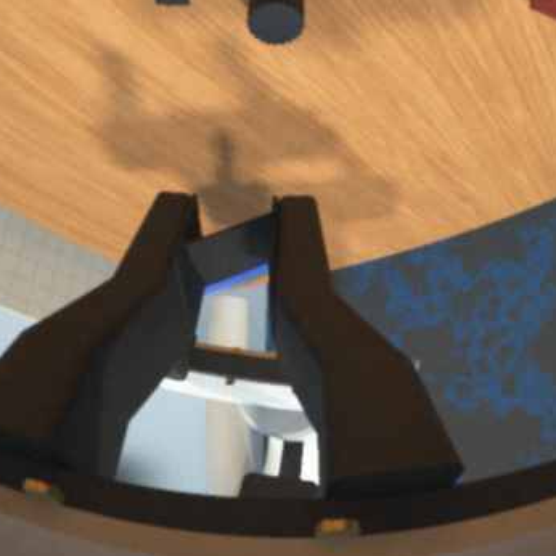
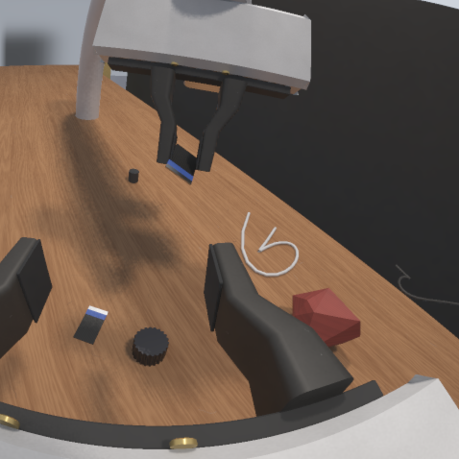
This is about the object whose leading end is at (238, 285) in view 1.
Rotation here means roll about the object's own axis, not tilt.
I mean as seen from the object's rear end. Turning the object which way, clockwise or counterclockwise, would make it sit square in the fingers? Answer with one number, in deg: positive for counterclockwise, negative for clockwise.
-27
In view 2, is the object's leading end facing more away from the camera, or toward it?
Toward
